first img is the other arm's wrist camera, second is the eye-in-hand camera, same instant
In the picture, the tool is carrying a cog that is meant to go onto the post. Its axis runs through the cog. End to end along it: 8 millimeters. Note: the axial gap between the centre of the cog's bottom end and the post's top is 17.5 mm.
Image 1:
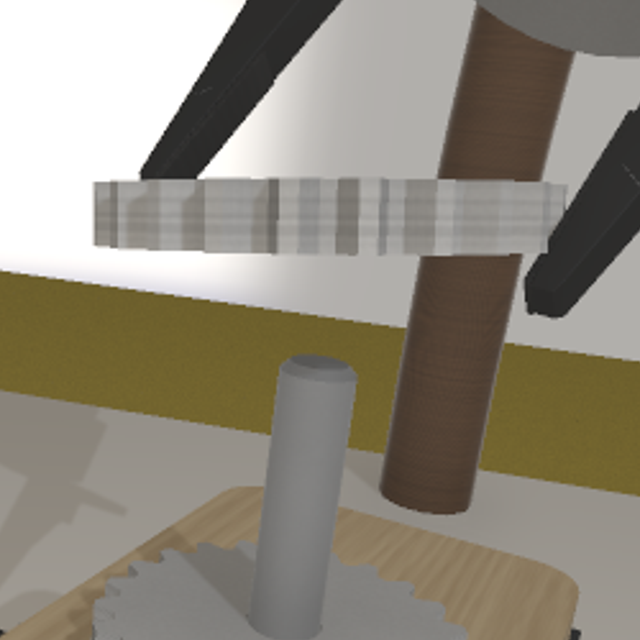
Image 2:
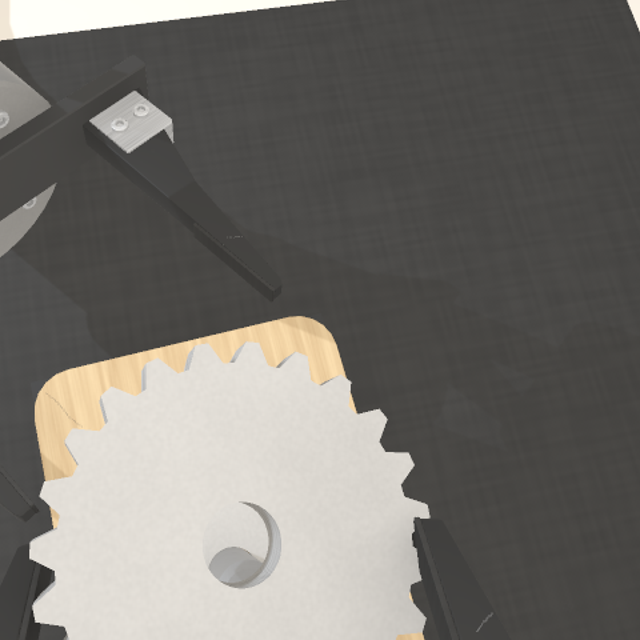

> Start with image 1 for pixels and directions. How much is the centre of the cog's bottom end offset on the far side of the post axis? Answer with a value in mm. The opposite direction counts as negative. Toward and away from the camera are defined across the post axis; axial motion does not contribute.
-9.9

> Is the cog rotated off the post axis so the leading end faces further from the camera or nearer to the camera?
Nearer

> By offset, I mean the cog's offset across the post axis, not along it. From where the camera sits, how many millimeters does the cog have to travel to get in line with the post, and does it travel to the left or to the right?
1.8 mm, to the right

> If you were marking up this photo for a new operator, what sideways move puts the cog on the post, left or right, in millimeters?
Right, 1.8 mm

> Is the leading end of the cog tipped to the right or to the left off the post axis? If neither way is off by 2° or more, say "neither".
Right

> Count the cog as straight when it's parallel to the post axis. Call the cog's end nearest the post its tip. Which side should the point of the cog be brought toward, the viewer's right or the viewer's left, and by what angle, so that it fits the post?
The viewer's left, 6°
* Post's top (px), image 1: [319, 362]
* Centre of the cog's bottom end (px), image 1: [321, 245]
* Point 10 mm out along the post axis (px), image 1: [329, 292]
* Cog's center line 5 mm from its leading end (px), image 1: [322, 206]
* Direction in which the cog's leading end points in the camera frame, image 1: [-0.01, 0.98, 0.17]
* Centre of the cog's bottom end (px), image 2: [231, 541]
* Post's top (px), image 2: [249, 595]
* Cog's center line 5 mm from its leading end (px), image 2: [238, 543]
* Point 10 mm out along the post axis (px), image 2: [254, 602]
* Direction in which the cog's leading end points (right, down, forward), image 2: [-0.21, 0.29, 0.93]
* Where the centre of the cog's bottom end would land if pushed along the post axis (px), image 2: [225, 537]
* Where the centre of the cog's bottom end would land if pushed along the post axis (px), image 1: [304, 377]
